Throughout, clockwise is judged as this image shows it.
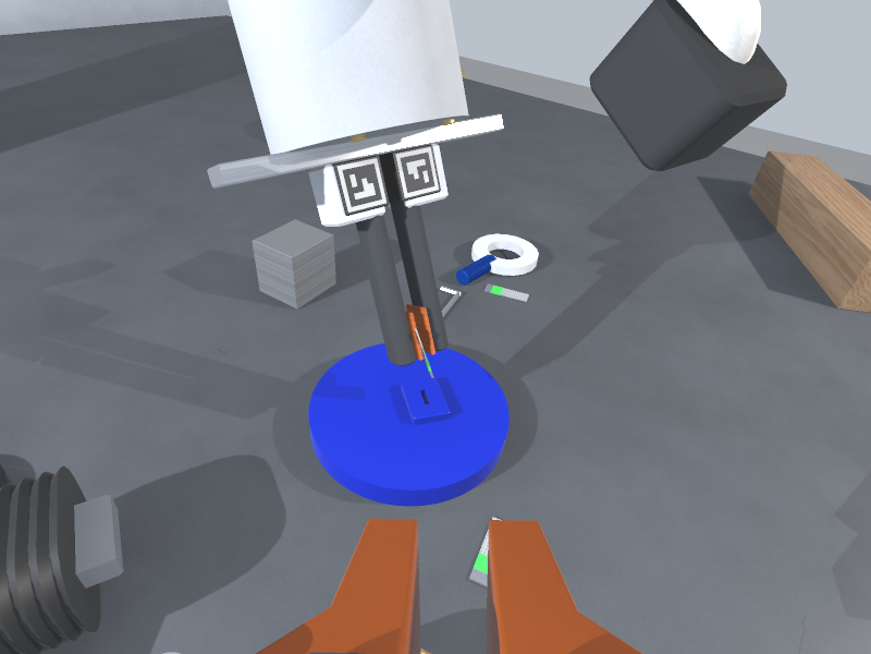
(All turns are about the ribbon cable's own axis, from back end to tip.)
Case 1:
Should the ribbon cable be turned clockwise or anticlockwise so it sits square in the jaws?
Anticlockwise
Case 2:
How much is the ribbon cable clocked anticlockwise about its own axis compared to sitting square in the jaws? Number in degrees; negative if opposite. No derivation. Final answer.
-21
